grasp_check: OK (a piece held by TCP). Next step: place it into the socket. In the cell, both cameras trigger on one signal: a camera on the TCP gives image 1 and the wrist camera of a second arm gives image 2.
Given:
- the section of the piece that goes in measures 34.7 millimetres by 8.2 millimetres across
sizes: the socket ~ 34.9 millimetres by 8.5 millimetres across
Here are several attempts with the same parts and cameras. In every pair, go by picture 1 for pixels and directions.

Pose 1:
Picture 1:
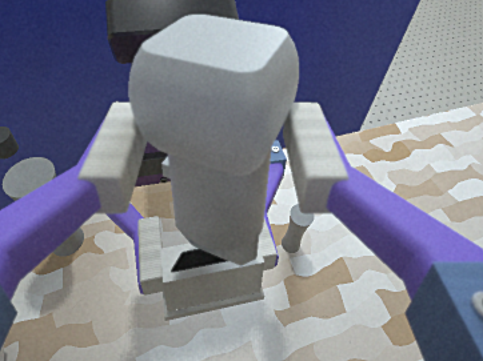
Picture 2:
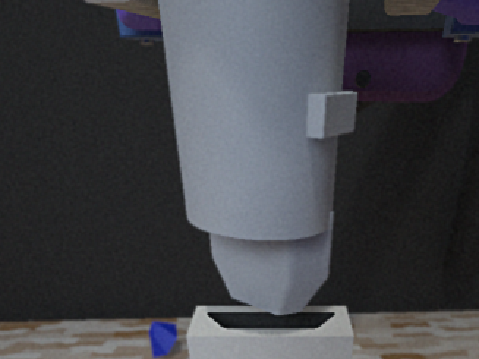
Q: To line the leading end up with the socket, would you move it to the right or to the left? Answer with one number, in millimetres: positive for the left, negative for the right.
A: 3

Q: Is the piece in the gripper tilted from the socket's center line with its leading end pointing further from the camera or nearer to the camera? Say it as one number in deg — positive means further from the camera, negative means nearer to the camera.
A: -0.5

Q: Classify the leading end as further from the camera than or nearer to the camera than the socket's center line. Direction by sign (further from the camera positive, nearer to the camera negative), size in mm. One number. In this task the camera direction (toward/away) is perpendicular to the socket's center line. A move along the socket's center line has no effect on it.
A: -1

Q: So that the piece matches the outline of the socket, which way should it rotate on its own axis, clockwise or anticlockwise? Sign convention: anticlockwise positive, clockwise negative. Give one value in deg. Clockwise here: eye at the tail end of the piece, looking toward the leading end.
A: 36.4

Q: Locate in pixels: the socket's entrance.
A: (211, 255)

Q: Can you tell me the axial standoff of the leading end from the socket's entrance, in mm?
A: 5

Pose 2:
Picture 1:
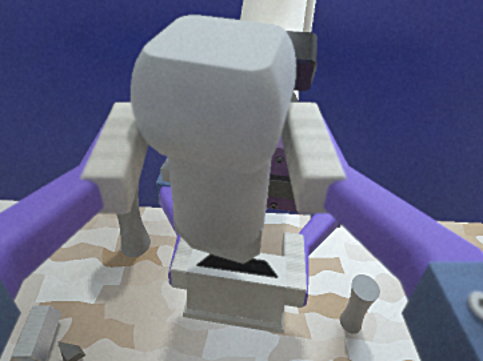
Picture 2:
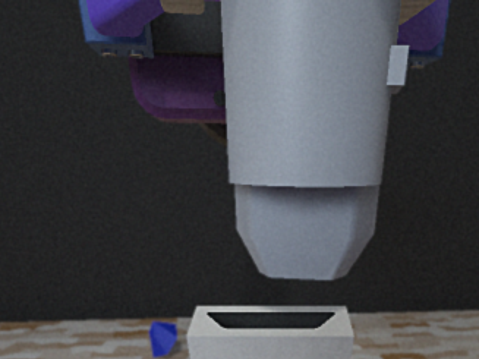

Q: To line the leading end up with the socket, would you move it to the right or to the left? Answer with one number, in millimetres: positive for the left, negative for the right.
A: -8

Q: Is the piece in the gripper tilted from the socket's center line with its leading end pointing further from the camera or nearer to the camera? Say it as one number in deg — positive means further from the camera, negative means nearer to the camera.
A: 8.9

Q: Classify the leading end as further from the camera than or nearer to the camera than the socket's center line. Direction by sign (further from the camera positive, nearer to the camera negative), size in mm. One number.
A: -3

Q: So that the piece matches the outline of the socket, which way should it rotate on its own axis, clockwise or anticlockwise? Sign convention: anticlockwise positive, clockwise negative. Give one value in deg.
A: 8.9

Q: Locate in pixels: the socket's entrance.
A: (237, 264)

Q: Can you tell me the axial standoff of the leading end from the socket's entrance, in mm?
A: 11

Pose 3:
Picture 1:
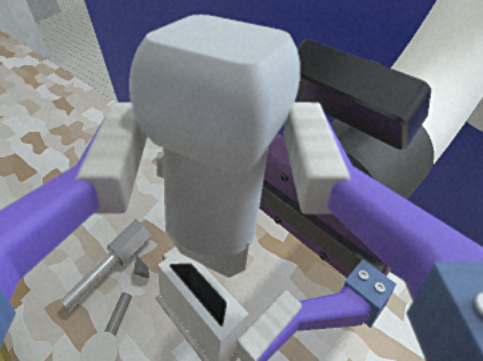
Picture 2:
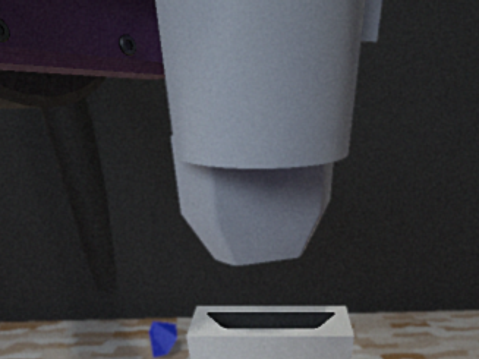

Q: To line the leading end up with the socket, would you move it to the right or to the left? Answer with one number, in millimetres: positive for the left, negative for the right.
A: 2

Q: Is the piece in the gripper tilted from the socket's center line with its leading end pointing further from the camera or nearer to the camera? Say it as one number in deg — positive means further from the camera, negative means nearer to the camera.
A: -1.4

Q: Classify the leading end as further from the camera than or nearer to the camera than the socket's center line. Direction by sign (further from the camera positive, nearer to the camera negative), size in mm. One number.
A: 0

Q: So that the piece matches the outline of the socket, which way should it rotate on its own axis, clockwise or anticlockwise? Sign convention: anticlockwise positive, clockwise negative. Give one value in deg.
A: -20.0

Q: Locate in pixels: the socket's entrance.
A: (200, 287)

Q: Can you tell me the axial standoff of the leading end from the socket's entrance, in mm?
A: 18

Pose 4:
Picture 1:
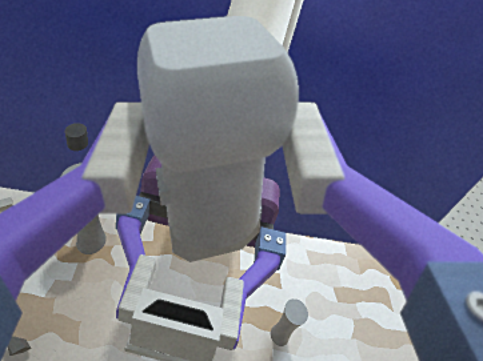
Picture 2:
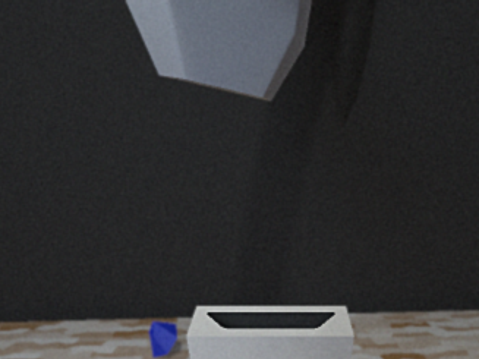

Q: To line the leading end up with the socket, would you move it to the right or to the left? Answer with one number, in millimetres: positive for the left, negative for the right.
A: 9

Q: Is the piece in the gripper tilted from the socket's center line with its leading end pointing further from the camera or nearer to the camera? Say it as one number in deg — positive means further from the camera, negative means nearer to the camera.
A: 6.2

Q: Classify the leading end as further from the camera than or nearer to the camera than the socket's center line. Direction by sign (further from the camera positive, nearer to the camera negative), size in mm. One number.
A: -1

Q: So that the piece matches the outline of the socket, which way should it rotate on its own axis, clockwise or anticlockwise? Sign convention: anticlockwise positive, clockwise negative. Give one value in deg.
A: -23.9

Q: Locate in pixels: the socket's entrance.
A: (179, 313)

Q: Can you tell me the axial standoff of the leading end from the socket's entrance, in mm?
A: 51
